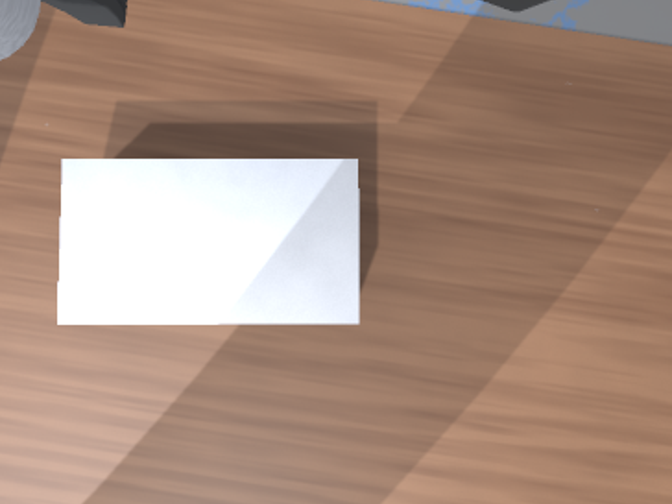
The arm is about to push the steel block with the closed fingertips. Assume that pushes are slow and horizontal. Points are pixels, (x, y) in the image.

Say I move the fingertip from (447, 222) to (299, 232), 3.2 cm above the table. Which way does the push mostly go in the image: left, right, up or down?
left

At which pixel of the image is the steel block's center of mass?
(218, 240)

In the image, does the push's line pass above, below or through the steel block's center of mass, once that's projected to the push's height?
Through it

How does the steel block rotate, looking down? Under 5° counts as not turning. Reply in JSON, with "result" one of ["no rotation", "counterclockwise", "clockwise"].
{"result": "no rotation"}
